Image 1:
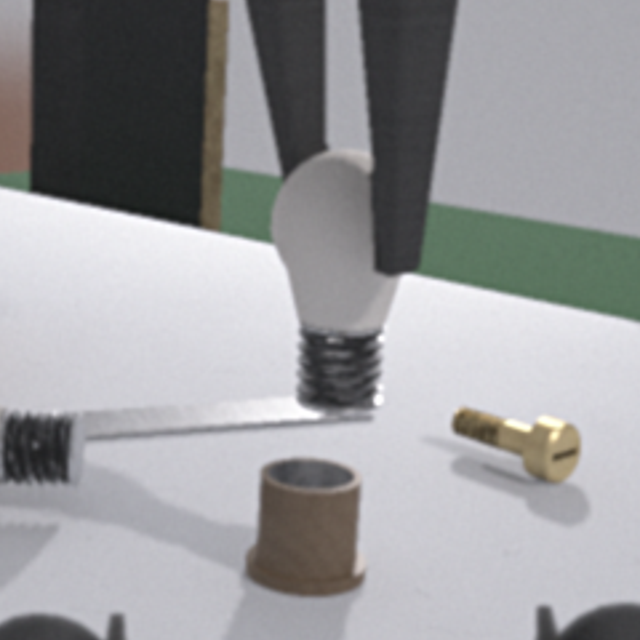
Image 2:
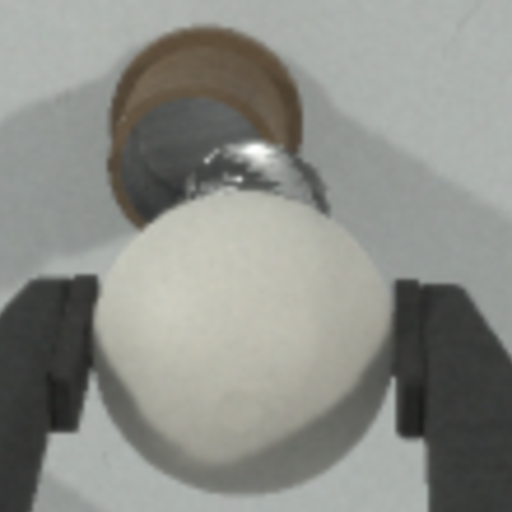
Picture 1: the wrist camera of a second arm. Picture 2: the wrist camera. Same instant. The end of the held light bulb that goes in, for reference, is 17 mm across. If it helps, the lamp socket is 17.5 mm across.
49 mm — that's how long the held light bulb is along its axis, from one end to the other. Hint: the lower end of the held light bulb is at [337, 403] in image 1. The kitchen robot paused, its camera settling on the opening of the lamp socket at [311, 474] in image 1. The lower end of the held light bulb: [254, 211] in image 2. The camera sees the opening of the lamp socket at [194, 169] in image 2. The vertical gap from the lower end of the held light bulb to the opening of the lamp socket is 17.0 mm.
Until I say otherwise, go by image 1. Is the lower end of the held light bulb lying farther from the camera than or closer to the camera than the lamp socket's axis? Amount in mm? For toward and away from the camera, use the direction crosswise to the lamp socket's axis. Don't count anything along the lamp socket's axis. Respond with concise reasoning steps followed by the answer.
Image 1: leading end at [337, 403], lamp socket at [311, 474]
Image 2: leading end at [254, 211], lamp socket at [194, 169]
Let g be the gap along the axis, d the offset away from image 1's camera, and s the offset to the right in image 1
s ≈ 4.3 mm
In image 1 it looks 13.8 mm out along the axis: 0.94 g + 0.33 d = 13.8
In image 2 it looks 7.4 mm across the axis (right is positive): -0.97 d + 0.23 s = 7.4
Solving: g = 17.0 mm, d = -6.6 mm
So: Closer, 6.6 mm
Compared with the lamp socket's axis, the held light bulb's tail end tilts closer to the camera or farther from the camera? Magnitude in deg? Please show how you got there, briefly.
If it were straight, the held light bulb would be seen about 73° from end-on
It's seen about 72° from end-on
Its tail end leans 73 - 72 = 1° closer to the camera, so its leading end points farther from the camera
So: Closer, 1°
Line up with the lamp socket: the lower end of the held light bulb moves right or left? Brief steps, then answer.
Leading end at [337, 403], lamp socket at [311, 474]
Gap along the axis ≈ 17.0 mm
Pushed straight in, it lands at [332, 487]
Its miss has a component of 21.9 px right
Scale that way ≈ 5.08 px/mm
Offset = 21.9 / 5.08 = 4.3 mm
So: Left
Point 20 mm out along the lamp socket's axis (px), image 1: [316, 377]
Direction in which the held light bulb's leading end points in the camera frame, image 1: [-0.03, 0.96, 0.26]
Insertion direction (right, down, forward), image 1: [-0.04, 0.97, 0.23]
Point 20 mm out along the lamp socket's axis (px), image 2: [180, 226]
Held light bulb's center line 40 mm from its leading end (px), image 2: [242, 366]
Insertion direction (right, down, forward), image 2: [0.02, -0.36, 0.93]
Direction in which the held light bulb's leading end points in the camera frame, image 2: [-0.01, -0.38, 0.93]
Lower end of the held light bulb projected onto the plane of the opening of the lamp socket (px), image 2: [262, 164]
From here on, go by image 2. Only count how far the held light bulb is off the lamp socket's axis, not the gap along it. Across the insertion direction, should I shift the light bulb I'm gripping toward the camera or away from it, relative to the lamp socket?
I should shift it away from the camera.
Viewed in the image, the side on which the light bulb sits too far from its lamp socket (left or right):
Right
